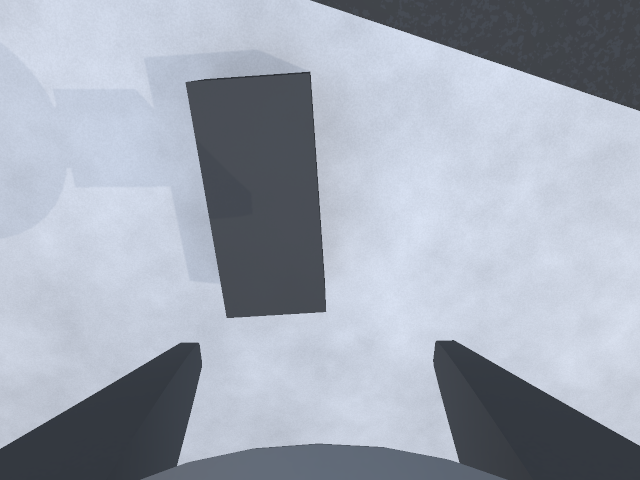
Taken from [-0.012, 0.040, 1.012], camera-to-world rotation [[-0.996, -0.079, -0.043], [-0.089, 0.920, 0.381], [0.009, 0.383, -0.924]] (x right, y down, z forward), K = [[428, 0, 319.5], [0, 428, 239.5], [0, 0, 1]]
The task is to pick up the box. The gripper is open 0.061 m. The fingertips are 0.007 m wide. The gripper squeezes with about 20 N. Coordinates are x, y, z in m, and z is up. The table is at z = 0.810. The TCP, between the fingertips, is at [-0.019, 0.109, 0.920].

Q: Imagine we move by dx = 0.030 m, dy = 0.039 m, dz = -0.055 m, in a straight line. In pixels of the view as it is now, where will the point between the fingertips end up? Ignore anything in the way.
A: [236, 341]

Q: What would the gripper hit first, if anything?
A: Nothing

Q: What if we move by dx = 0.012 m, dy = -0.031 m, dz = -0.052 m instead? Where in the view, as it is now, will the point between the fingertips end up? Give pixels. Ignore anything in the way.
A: [289, 181]

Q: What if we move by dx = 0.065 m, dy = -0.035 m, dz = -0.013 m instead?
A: [73, 187]
